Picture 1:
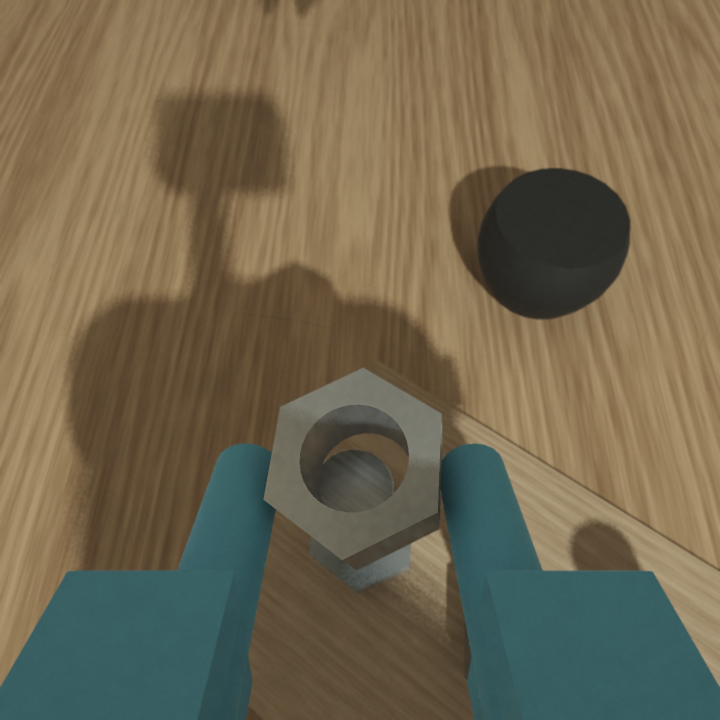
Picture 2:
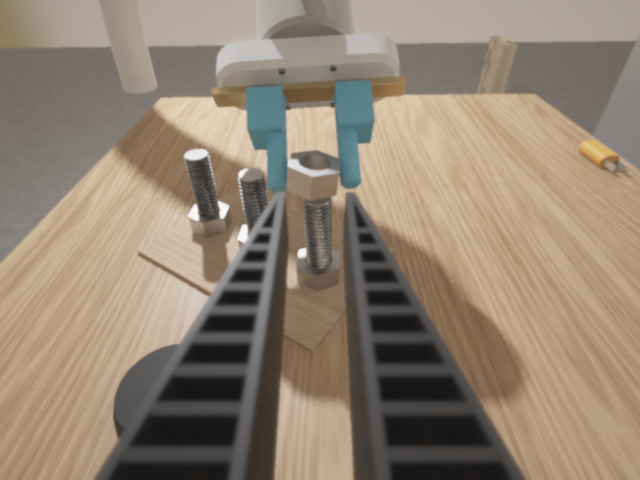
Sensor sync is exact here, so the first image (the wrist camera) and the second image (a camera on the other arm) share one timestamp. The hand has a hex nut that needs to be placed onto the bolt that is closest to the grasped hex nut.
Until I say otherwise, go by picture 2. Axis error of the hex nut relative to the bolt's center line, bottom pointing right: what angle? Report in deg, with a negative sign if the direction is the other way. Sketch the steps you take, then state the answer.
Bottom at (312, 185)
10 mm back along its center line: (313, 172)
If it were straight, that would be at (312, 172)
The difference has a component of 1.7 px right
At about 1.56 px/mm, that's 1.7 / 1.56 = 1.1 mm
Its top leans asin(1.1 / 10) = 6° that way, so its bottom points left
So: -6
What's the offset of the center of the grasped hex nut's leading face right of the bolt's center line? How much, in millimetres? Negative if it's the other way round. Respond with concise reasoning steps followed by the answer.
Bottom at (312, 185), bolt at (317, 197)
Gap along the axis ≈ 8.7 mm
Pushed straight on, it lands at (312, 197)
Its miss has a component of 4.9 px left
Scale that way ≈ 1.49 px/mm
Offset = 4.9 / 1.49 = 3.3 mm
So: -3.3
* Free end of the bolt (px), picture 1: (353, 487)
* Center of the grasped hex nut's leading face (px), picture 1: (366, 479)
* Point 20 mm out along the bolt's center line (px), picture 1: (347, 463)
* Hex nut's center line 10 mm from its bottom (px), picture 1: (359, 466)
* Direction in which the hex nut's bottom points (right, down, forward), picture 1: [0.15, 0.45, 0.88]
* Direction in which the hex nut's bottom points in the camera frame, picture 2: [-0.10, 0.78, 0.62]
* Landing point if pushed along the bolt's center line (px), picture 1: (367, 488)
